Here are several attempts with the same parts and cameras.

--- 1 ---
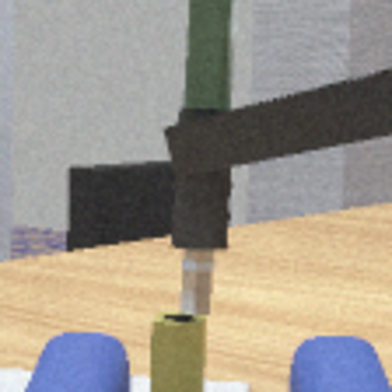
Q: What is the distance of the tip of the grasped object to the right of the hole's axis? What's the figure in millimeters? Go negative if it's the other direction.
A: +3.1
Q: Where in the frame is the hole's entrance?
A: [179, 317]
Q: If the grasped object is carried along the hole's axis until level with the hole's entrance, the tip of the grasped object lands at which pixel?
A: [195, 321]
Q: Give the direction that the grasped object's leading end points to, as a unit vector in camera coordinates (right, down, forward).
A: [-0.06, 1.00, 0.08]
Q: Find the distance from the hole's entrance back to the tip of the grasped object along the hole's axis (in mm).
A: 1.8 mm

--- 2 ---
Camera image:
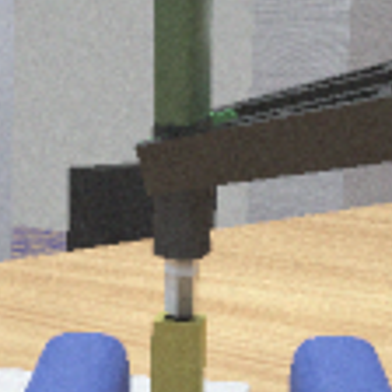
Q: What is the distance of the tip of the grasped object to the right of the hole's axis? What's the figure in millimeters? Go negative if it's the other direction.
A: +0.3
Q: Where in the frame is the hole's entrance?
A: [179, 317]
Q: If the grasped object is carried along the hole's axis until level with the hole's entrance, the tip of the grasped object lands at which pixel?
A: [181, 314]
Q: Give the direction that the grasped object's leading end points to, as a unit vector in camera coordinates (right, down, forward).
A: [-0.02, 0.96, 0.28]
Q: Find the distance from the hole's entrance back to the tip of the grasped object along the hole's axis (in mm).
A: 0.7 mm

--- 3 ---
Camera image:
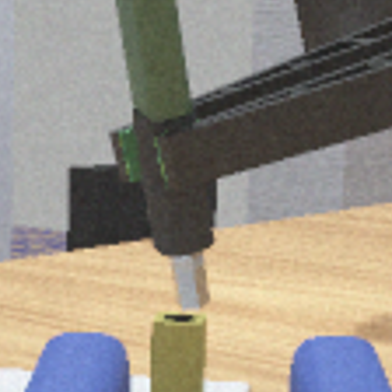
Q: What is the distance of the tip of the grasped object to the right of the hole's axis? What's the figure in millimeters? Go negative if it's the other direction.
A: +2.5
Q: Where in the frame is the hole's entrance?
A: [179, 317]
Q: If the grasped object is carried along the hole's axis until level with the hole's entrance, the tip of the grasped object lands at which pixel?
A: [192, 325]
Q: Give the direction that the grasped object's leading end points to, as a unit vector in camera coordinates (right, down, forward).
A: [0.13, 0.92, 0.38]
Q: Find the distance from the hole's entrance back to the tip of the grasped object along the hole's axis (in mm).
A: 4.3 mm

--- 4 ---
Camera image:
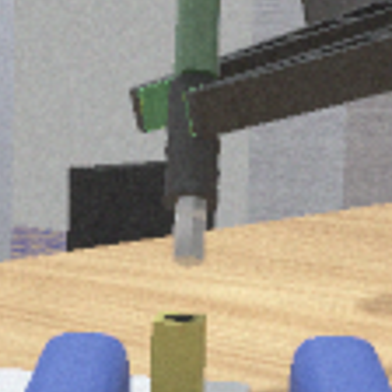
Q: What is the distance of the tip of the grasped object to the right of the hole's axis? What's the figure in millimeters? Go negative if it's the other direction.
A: +1.4
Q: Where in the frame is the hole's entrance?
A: [179, 317]
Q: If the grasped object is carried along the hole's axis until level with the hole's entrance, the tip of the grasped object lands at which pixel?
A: [186, 317]
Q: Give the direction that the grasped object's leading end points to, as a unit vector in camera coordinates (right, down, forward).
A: [-0.03, 0.92, -0.40]
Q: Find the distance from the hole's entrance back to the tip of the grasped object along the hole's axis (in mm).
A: 11.1 mm

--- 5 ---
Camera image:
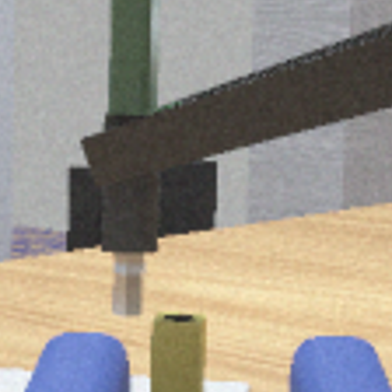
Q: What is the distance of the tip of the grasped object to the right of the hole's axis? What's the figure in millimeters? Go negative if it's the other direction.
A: -10.3
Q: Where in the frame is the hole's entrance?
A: [179, 317]
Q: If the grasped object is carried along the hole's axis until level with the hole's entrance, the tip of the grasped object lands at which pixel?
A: [128, 315]
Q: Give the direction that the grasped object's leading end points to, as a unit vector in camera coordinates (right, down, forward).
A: [-0.03, 0.99, 0.11]
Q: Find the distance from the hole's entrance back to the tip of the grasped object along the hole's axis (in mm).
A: 0.3 mm

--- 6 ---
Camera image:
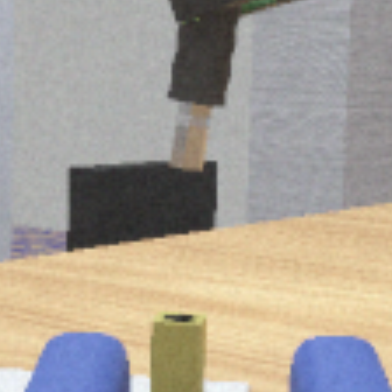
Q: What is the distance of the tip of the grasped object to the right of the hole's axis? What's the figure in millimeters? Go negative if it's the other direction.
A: +0.4
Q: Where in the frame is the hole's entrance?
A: [179, 317]
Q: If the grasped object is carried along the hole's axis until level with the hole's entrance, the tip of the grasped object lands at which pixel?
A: [181, 318]
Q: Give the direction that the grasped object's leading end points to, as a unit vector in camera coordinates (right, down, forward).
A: [-0.16, 0.98, 0.15]
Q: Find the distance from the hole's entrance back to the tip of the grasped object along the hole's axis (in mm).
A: 30.0 mm

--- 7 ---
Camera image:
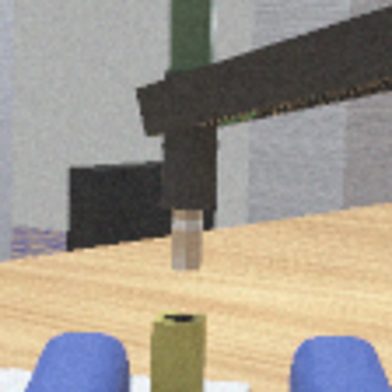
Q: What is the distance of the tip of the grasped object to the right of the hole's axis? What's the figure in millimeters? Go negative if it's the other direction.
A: +1.1
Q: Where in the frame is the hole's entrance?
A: [179, 317]
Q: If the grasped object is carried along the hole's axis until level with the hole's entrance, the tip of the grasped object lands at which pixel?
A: [185, 312]
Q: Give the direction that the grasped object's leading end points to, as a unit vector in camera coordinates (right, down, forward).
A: [-0.03, 0.99, 0.14]
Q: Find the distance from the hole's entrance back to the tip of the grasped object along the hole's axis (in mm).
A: 8.9 mm

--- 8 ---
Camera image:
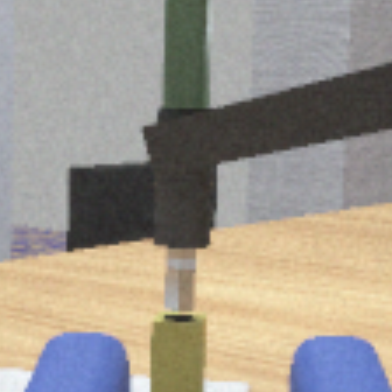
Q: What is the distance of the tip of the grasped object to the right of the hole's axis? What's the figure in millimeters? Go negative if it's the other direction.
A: 0.0
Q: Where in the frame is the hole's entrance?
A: [179, 317]
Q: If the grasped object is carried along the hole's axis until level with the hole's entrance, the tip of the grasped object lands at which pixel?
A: [179, 317]
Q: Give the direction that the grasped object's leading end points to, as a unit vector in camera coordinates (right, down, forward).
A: [-0.03, 0.99, 0.11]
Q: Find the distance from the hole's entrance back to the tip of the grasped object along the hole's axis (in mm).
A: 1.9 mm
